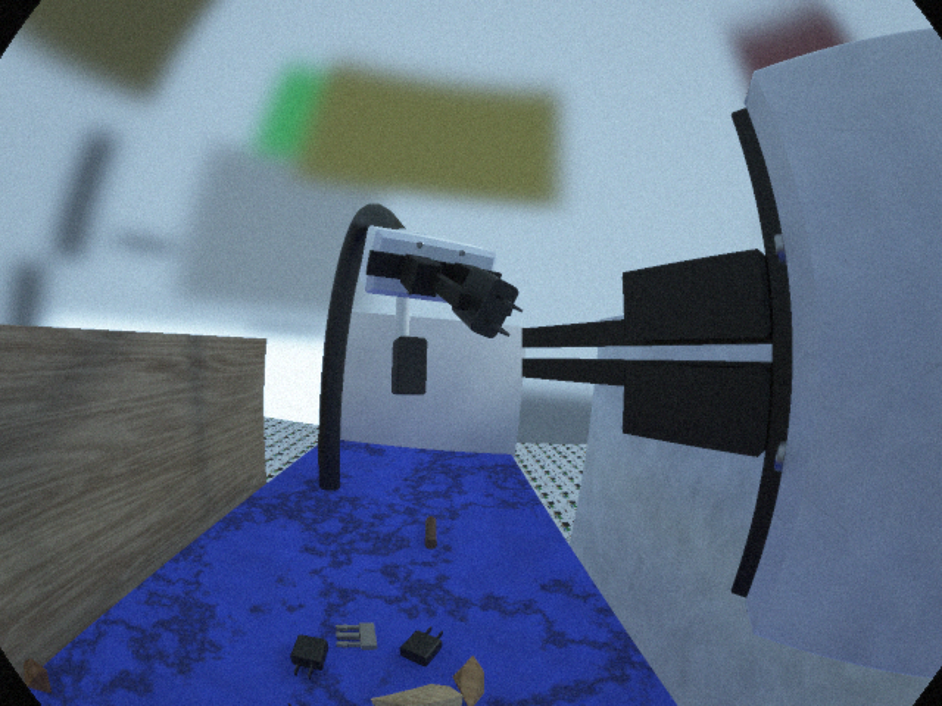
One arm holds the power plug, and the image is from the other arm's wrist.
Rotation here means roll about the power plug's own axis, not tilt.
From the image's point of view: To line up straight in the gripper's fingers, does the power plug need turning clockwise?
no
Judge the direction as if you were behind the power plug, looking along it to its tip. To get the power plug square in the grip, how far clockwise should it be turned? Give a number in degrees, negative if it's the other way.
14
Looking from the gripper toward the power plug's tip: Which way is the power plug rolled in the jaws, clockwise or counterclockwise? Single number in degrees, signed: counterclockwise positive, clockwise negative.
14
